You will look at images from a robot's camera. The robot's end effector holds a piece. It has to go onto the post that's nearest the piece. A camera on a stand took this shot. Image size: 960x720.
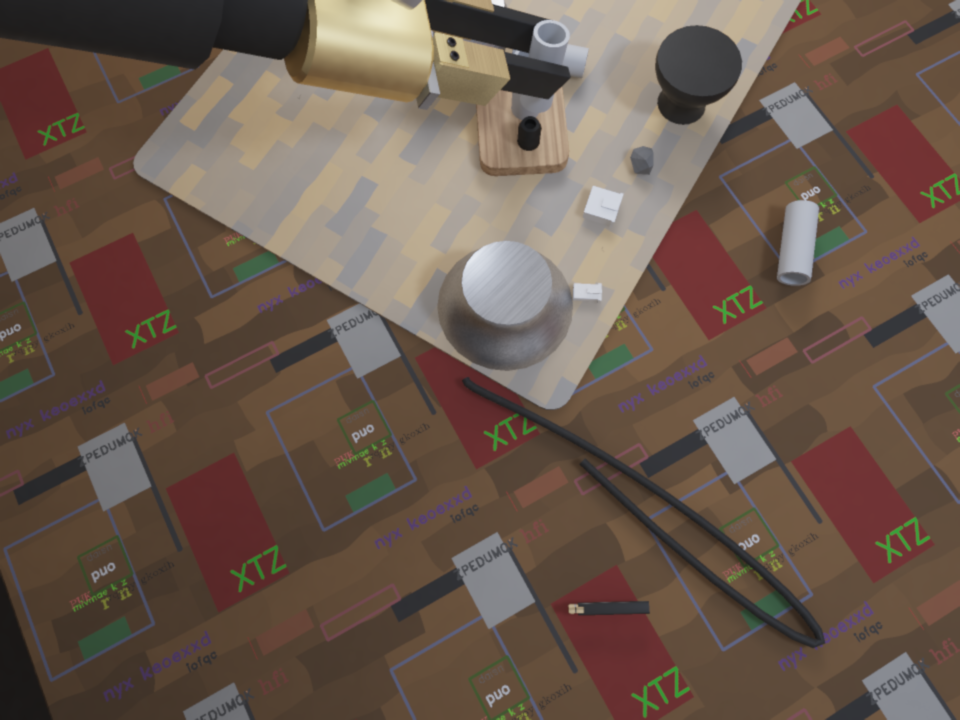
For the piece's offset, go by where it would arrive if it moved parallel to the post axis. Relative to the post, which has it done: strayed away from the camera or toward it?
toward
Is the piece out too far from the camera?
No
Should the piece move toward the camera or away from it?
away
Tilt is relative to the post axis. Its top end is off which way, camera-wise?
Away from the camera.
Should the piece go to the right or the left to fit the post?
It should go to the left.
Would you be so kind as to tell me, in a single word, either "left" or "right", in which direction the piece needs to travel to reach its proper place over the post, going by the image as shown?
left
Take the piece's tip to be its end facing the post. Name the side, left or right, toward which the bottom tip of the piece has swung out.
left
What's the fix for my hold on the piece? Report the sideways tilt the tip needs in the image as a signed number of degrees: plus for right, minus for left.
5°
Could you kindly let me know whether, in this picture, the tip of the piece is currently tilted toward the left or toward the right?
The tip is tilted toward the left.
